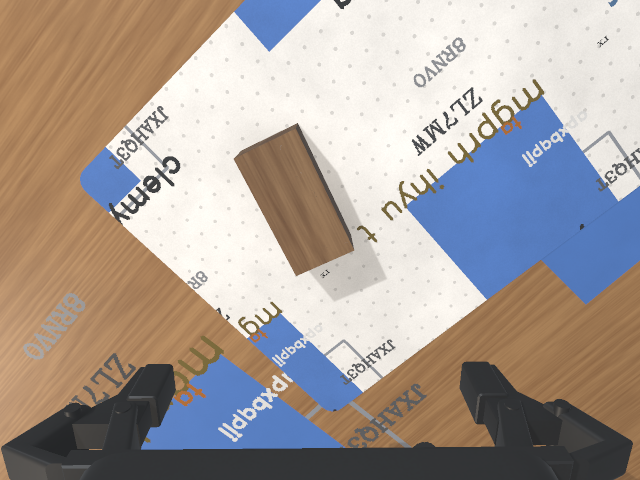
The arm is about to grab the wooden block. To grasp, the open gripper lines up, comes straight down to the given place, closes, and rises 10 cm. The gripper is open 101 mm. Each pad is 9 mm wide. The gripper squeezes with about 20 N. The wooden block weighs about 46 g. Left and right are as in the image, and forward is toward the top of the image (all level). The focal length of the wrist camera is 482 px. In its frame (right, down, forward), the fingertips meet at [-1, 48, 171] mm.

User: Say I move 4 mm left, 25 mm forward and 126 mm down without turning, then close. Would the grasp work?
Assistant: Yes
